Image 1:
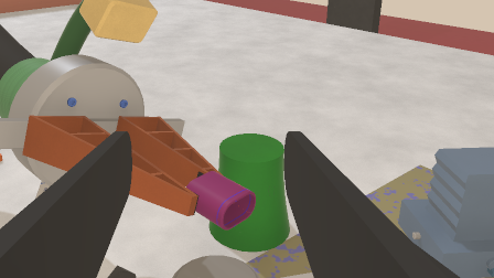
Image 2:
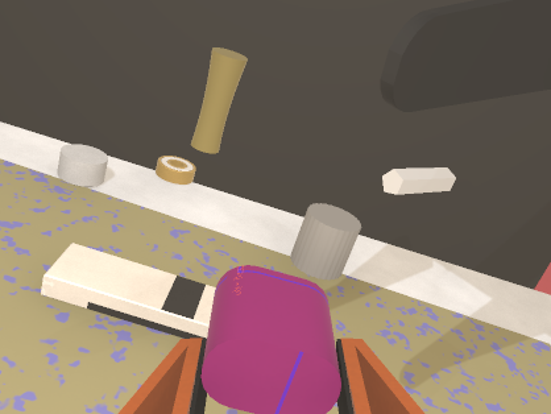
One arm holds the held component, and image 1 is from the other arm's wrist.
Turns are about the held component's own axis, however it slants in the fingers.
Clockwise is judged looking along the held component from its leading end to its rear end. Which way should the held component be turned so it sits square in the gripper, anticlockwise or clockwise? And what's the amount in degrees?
17° clockwise
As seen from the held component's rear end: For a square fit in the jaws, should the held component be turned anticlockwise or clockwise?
Anticlockwise
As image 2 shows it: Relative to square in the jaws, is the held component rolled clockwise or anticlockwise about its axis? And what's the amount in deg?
17° clockwise
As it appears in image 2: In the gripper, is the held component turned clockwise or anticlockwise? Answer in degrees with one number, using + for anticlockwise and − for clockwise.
-17
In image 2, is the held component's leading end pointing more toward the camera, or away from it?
Away
